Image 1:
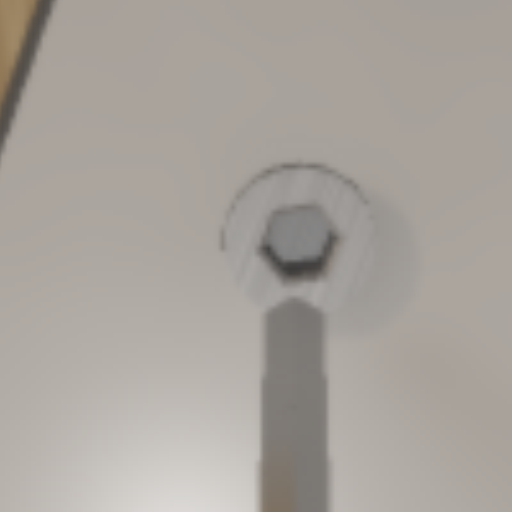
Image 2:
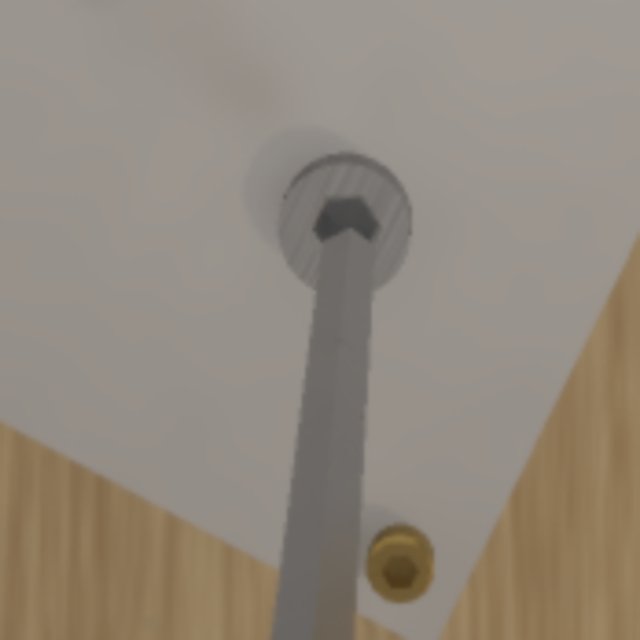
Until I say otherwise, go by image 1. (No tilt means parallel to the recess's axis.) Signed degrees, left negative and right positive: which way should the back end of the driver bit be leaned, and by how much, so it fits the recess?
+3°
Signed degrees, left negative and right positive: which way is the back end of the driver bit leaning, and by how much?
-3°
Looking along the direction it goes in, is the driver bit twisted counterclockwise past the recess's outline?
Yes.
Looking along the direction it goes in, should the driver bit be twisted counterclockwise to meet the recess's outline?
No.
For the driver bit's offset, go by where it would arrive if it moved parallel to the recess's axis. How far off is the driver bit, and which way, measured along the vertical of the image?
3.3 mm toward the bottom
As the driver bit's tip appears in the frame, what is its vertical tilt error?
Tip tilted up
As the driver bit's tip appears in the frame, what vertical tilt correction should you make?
Tip tilted down
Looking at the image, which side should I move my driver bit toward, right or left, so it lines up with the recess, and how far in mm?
Right, 1.0 mm
